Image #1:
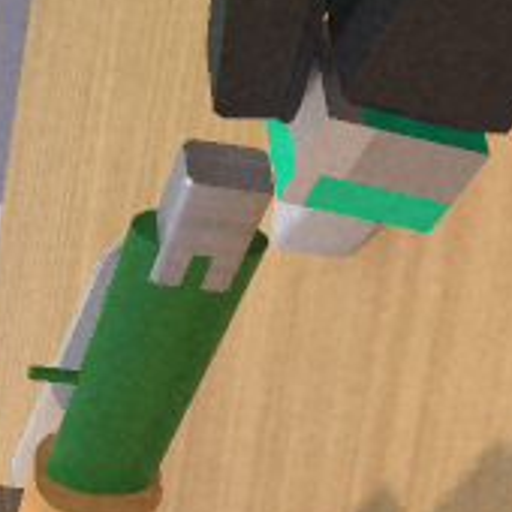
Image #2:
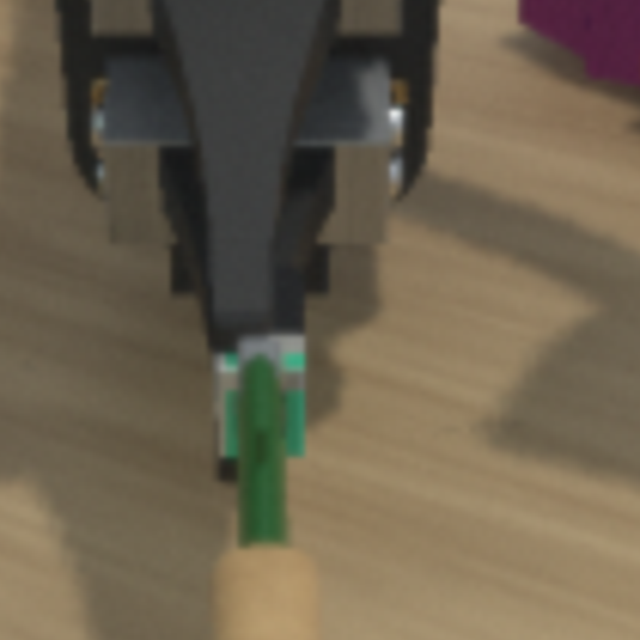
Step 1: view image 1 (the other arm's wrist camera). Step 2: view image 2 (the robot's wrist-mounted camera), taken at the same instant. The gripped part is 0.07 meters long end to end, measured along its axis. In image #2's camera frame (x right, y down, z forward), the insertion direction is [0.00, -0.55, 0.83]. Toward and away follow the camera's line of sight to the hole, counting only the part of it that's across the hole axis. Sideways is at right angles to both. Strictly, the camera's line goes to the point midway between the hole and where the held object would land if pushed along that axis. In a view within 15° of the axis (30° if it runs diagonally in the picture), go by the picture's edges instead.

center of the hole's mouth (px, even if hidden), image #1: [342, 171]
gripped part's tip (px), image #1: [228, 165]
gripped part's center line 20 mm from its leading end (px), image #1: [142, 369]
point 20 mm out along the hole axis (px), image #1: [213, 366]
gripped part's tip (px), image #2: [259, 361]
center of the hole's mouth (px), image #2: [261, 415]
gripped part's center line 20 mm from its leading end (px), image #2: [262, 491]
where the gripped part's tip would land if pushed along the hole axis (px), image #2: [259, 353]
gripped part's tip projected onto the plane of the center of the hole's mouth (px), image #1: [239, 145]
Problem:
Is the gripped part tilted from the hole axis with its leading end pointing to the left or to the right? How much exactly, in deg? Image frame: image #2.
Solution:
1.2° left
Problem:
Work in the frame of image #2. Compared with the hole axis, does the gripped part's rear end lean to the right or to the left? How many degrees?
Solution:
1.2° right
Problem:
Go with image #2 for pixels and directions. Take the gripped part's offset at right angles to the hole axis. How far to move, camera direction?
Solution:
7.0 mm away from the camera.
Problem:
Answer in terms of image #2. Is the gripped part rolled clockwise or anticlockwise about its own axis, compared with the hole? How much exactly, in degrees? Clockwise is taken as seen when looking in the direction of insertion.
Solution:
0.0°
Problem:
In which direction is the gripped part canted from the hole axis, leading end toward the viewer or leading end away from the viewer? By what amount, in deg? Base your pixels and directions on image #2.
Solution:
5.2° toward
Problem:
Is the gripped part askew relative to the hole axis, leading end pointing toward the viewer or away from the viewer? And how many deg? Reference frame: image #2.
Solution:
5.2° toward
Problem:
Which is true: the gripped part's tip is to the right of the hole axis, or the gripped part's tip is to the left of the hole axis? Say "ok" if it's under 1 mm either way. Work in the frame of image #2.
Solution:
ok
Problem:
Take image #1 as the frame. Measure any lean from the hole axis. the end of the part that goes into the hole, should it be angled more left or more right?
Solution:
right
